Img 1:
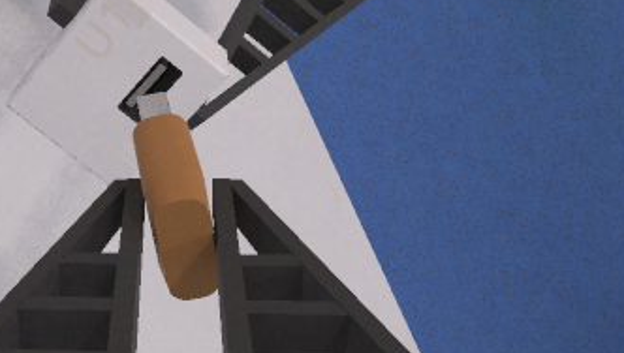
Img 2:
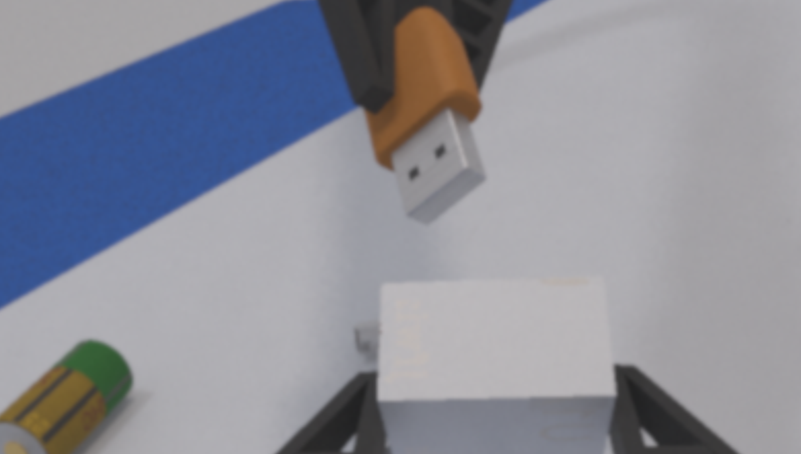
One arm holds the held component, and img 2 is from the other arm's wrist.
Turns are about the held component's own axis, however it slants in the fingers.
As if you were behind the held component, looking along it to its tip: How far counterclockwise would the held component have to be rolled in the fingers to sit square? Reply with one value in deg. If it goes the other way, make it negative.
-8.8

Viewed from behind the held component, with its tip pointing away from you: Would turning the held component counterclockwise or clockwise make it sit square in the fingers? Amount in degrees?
8.8 deg clockwise
